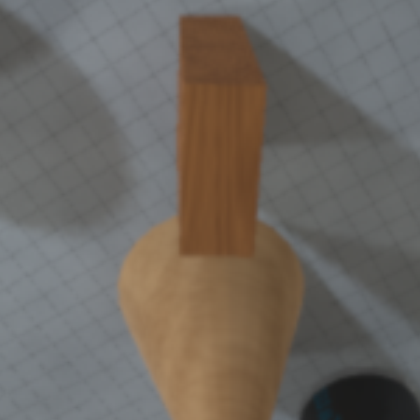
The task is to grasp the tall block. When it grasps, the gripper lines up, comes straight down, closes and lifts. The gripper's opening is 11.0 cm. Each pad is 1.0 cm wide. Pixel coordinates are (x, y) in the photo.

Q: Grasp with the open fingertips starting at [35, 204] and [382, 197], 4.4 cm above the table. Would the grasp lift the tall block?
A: Yes.
